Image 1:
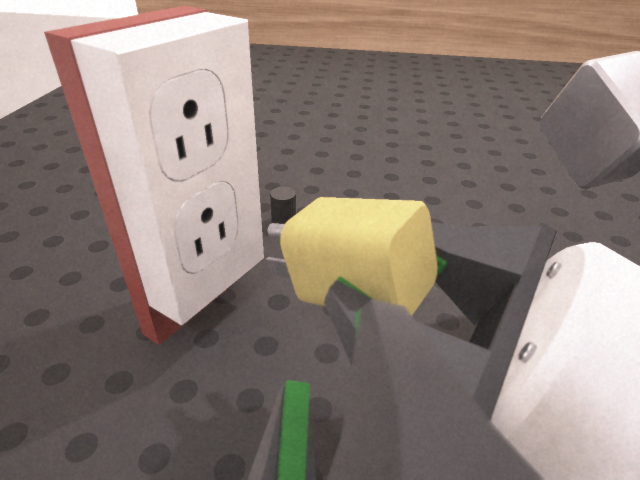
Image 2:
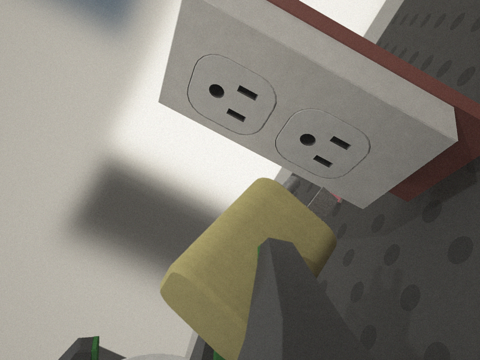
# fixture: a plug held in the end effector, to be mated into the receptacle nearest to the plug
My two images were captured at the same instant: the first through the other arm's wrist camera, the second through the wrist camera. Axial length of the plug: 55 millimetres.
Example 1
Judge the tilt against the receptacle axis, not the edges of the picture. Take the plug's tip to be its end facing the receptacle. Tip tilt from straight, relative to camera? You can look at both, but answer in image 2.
5.8° away from the camera.
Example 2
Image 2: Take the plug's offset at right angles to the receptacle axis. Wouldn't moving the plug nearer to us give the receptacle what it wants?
No
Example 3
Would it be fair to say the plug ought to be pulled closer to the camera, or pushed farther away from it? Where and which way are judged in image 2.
pushed
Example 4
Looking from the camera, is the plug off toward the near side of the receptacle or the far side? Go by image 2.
Near side
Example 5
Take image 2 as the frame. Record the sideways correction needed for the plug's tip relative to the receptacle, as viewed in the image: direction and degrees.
Left, 17.5°
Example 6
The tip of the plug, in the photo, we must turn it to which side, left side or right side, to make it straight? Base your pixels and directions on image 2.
left
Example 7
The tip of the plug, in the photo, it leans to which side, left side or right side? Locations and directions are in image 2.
right
